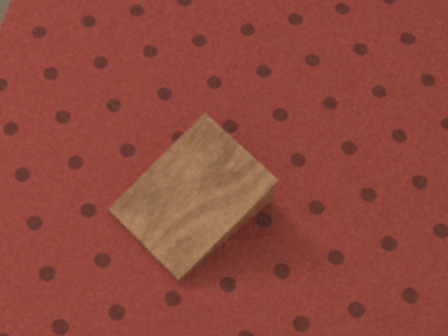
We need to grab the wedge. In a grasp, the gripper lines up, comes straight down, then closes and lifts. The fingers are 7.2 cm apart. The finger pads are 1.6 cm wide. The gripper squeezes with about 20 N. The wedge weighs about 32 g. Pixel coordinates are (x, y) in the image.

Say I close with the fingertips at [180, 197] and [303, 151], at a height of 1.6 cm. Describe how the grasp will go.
It slips out of the fingers as they lift.
